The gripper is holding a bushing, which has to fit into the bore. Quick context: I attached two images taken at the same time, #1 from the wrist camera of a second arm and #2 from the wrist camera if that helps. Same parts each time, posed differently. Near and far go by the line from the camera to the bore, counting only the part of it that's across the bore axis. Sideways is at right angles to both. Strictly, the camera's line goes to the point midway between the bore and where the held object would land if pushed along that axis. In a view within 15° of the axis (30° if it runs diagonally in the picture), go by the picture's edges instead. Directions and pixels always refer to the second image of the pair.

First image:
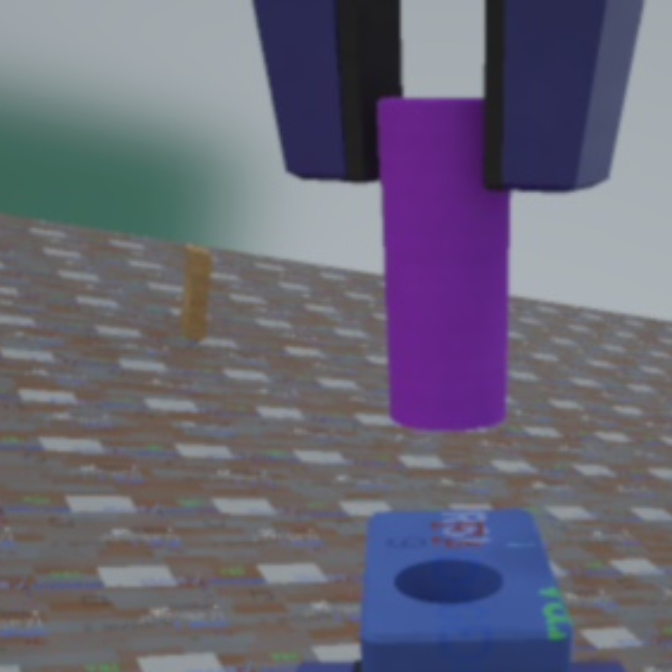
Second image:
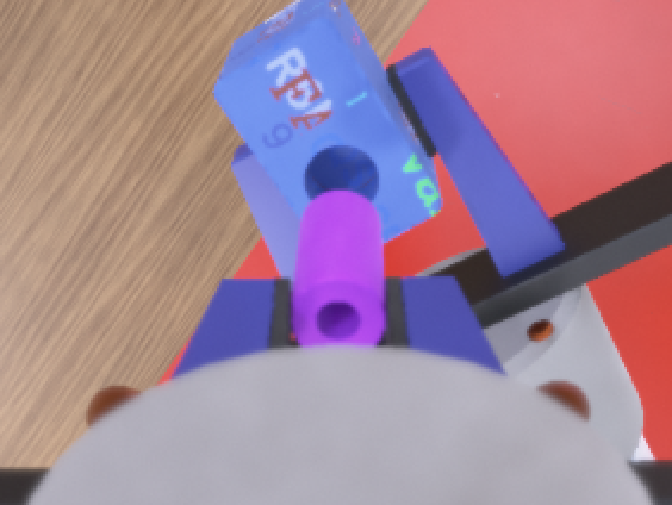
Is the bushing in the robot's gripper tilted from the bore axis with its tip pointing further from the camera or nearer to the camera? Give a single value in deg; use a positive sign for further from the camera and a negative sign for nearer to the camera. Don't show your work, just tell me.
0

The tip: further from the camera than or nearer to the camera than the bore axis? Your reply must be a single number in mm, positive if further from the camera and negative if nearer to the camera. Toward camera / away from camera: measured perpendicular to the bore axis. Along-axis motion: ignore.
0

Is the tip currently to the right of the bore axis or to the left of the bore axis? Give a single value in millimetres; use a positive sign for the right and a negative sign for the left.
0

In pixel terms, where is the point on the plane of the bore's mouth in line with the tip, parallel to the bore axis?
[342, 181]

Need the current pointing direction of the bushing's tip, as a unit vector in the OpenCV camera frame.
[0.00, -0.50, 0.86]

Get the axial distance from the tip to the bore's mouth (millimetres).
19 mm

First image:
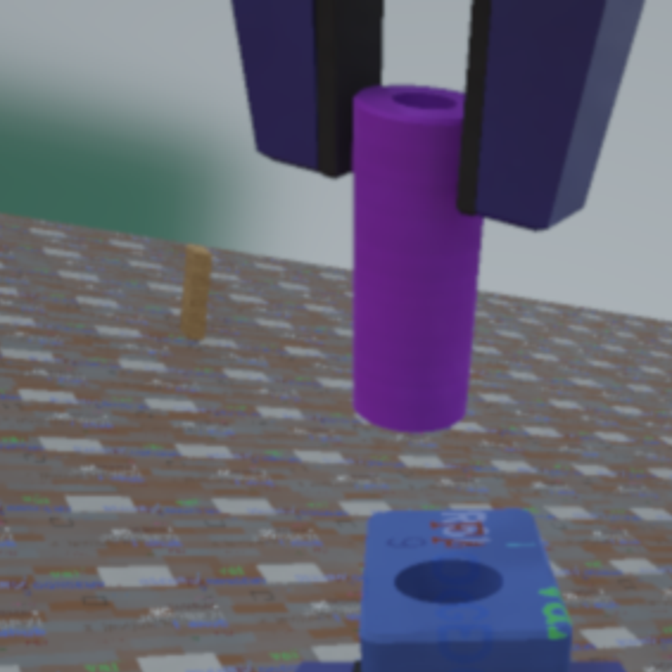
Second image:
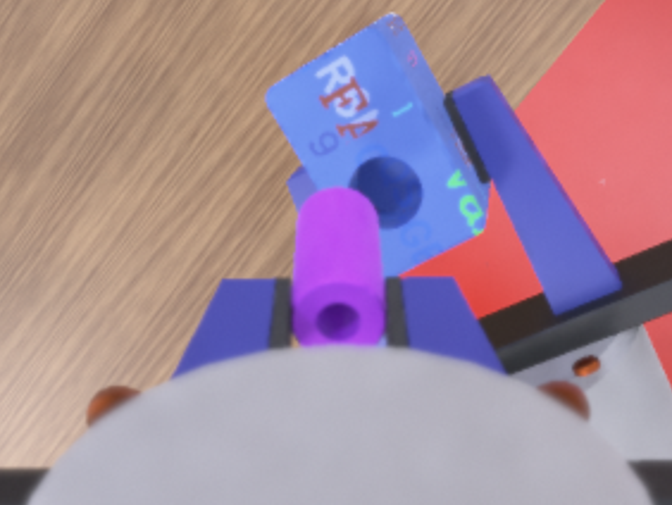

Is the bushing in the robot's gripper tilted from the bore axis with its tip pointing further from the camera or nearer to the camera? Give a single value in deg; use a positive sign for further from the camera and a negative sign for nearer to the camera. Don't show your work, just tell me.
-3

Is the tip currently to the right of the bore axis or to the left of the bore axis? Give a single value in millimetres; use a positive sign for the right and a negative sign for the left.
-4

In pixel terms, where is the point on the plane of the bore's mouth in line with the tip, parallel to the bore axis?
[357, 191]

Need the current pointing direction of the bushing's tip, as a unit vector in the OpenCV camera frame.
[-0.02, -0.53, 0.85]

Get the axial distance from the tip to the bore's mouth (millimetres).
20 mm
